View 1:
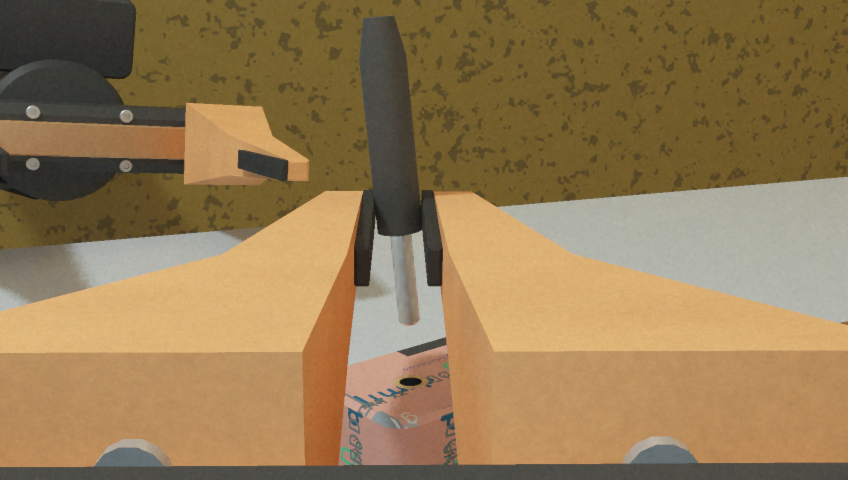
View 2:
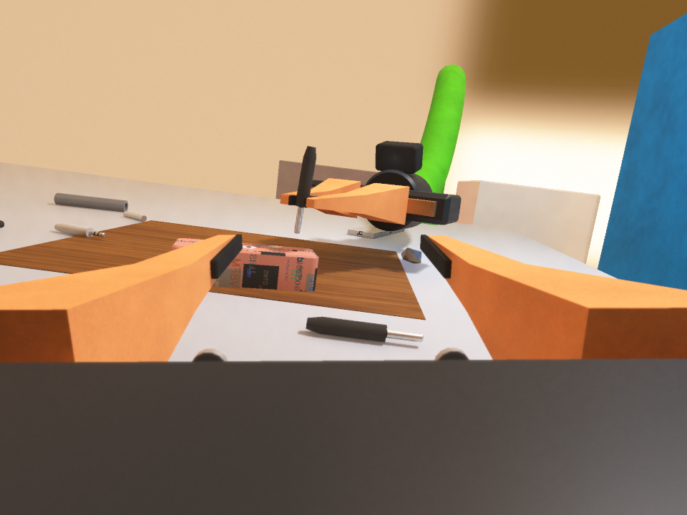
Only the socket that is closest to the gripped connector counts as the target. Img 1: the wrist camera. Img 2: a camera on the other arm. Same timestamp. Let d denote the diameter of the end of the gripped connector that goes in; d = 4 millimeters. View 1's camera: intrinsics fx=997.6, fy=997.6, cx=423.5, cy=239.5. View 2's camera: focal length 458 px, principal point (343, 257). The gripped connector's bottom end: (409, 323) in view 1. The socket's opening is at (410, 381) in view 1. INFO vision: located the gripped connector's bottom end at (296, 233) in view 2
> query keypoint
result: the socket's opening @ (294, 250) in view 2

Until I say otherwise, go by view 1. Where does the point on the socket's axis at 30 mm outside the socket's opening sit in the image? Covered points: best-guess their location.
(407, 228)

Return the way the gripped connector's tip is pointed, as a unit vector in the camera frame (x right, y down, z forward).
[0.09, 0.96, 0.25]

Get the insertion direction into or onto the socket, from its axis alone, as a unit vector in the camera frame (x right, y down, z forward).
[0.02, 0.97, 0.25]

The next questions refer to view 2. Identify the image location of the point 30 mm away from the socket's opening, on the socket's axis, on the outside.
(299, 205)

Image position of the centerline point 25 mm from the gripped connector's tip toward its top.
(303, 195)

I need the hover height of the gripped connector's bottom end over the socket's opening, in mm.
11.8 mm

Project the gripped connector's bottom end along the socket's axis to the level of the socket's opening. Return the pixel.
(294, 250)

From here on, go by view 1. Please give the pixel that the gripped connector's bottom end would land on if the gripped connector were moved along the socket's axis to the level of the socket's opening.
(410, 381)

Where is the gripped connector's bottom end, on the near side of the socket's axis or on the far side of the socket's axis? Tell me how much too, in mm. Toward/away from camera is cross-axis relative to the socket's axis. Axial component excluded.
0.0 mm

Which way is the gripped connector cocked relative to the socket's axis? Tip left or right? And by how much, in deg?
Right, 4°
